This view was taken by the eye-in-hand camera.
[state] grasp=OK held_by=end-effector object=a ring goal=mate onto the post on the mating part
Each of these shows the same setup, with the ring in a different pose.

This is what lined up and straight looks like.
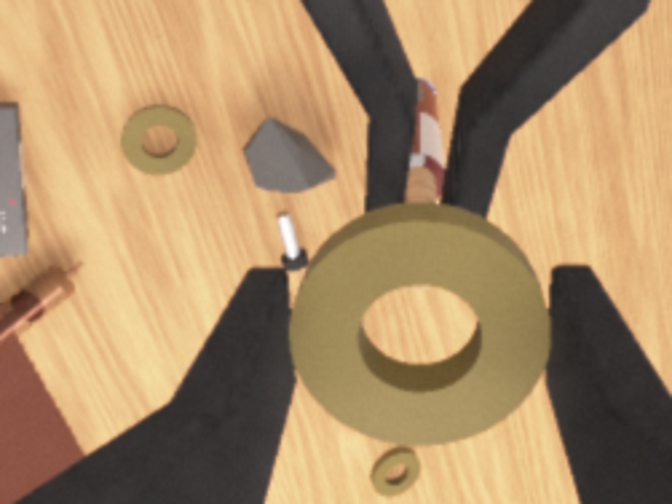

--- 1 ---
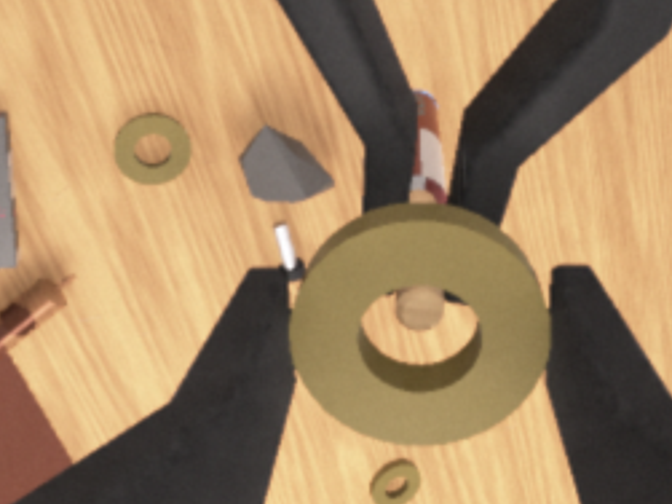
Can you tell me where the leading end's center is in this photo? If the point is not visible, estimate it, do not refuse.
(419, 314)

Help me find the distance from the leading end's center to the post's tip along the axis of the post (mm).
3.0 mm
